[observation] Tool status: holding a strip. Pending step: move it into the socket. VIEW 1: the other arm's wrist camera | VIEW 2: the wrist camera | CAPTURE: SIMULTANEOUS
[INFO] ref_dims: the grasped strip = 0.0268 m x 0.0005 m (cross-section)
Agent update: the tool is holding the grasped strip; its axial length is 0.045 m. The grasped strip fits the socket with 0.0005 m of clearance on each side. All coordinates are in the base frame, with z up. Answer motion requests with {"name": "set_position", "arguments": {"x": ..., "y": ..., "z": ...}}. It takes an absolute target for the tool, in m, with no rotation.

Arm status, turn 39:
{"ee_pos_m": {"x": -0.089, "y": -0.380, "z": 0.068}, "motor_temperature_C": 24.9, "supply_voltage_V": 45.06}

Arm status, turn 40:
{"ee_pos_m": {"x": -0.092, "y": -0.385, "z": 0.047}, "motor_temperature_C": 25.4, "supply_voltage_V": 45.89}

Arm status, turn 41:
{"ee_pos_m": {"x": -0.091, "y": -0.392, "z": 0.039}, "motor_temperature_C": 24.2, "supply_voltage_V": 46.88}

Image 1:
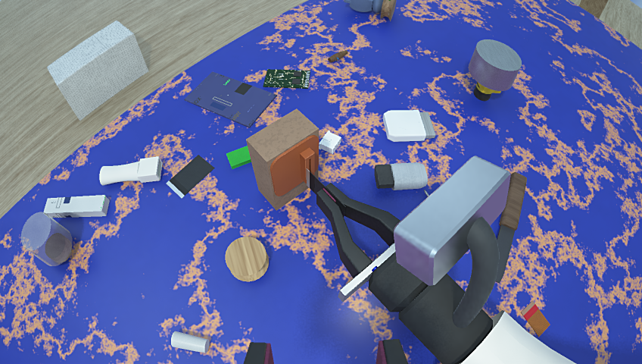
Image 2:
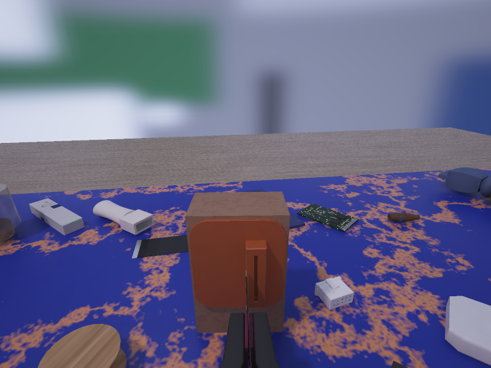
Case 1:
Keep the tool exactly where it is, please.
{"name": "set_position", "arguments": {"x": -0.091, "y": -0.392, "z": 0.039}}
